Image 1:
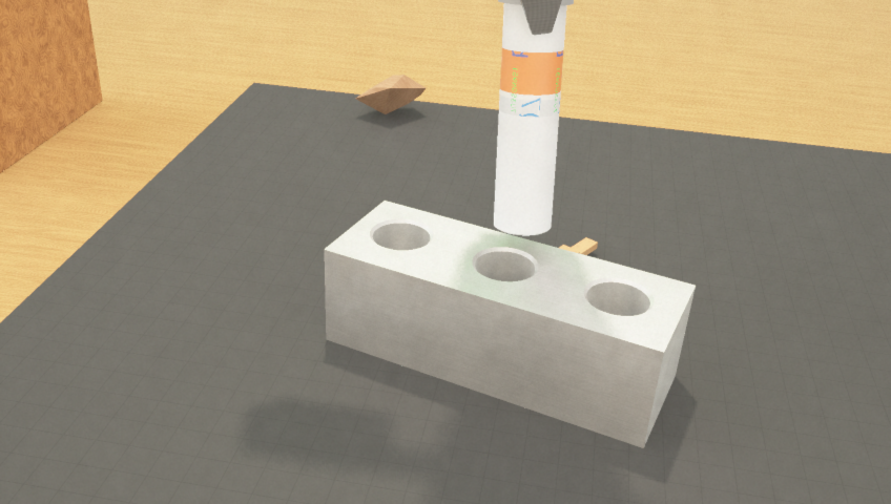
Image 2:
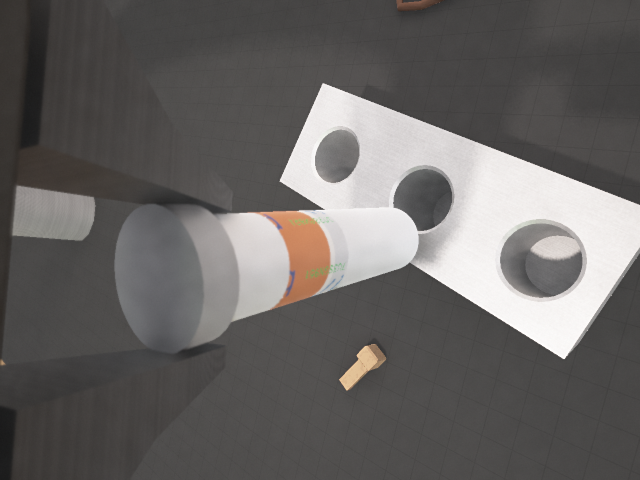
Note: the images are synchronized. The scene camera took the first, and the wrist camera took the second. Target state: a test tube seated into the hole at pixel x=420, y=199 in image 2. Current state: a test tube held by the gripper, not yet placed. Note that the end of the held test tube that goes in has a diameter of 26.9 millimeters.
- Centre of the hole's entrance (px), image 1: x=505, y=263
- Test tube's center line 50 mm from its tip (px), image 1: x=528, y=121
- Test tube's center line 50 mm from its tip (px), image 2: x=322, y=250
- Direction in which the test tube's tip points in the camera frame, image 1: [-0.03, 0.93, 0.36]
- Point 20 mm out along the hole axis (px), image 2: x=399, y=191
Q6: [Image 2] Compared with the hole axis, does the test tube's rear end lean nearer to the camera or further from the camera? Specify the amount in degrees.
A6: Nearer, 4°
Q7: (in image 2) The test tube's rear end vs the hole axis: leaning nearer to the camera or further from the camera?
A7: Nearer
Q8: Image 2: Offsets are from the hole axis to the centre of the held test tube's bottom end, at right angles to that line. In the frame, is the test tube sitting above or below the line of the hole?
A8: Below
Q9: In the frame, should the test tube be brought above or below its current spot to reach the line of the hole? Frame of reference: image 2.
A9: Above
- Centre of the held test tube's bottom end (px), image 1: x=522, y=226
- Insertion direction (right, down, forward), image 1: [-0.05, 0.86, 0.51]
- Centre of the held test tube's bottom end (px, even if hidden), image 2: x=390, y=238
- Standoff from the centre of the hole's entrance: 10 mm
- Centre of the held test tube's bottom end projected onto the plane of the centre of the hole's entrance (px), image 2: x=399, y=240
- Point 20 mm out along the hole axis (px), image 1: x=509, y=225
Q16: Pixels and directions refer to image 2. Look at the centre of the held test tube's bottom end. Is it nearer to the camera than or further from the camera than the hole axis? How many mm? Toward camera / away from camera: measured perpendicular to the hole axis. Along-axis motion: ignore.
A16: Further, 3 mm
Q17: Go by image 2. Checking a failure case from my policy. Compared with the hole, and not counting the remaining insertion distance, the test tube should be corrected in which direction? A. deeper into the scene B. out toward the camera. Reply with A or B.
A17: B
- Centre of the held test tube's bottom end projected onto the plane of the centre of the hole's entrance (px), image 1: x=520, y=244
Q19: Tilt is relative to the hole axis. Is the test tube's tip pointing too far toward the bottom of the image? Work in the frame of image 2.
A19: No
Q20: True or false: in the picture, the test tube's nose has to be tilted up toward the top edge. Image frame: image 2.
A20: False
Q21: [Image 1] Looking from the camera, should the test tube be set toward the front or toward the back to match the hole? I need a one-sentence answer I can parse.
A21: It should be set toward the front.
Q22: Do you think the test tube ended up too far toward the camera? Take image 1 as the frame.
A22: No
